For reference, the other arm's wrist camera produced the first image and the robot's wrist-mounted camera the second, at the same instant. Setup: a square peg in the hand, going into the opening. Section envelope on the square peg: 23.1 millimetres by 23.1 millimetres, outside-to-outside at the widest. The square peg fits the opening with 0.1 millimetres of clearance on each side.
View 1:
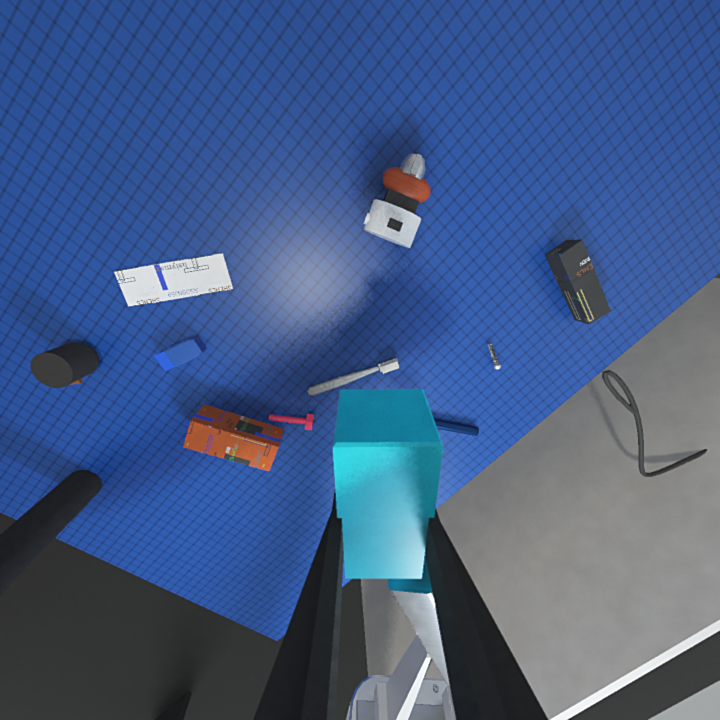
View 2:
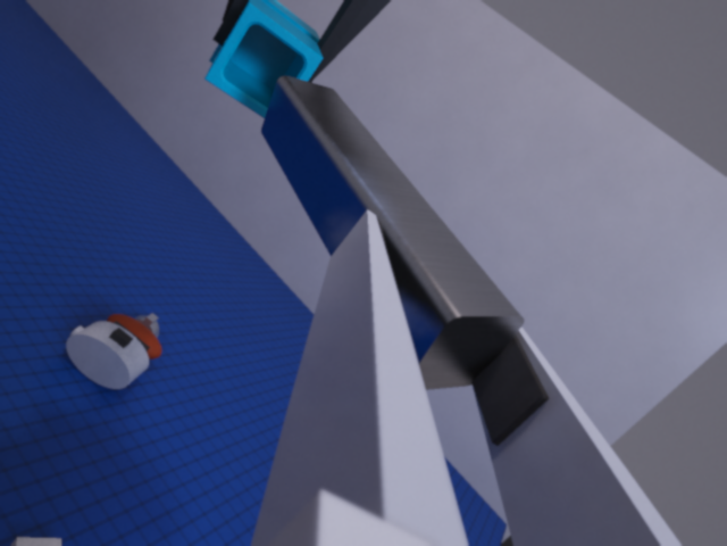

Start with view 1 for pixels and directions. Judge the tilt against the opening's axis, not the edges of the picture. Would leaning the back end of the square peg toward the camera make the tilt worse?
No
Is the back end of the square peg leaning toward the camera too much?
No
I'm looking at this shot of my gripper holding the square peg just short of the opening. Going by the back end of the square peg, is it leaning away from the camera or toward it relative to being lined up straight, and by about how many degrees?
Away from the camera, 5°
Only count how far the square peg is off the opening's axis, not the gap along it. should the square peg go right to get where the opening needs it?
no
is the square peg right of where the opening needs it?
yes
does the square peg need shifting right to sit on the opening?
no
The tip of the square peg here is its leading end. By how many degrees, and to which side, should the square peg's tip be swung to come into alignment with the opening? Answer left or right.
20 degrees, right
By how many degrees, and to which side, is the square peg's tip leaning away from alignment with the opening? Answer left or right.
20 degrees, left
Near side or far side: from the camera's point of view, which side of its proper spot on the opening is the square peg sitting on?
Far side
